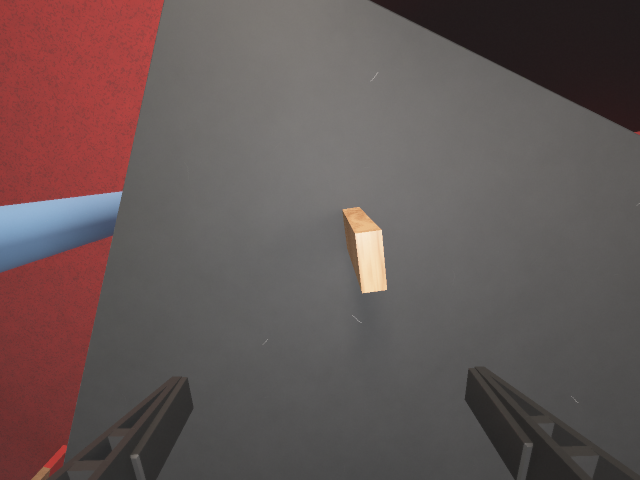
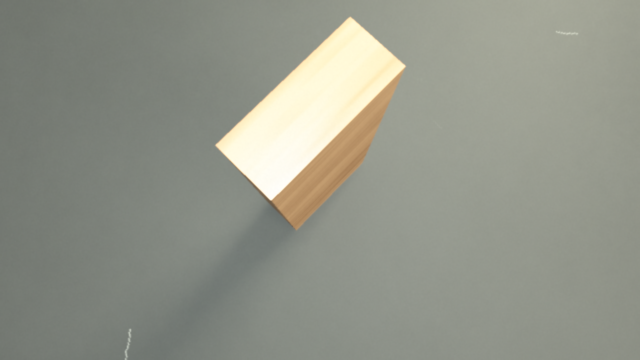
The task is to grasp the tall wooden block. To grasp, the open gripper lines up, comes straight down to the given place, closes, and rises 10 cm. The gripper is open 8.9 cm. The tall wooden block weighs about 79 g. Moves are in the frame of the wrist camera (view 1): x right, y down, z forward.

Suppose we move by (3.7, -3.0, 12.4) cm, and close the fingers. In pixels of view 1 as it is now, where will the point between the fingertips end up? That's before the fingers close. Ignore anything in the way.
(371, 262)

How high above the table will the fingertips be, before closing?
12.8 cm

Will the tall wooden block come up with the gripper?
No

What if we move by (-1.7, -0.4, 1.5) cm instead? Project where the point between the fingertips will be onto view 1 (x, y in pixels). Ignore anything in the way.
(281, 356)
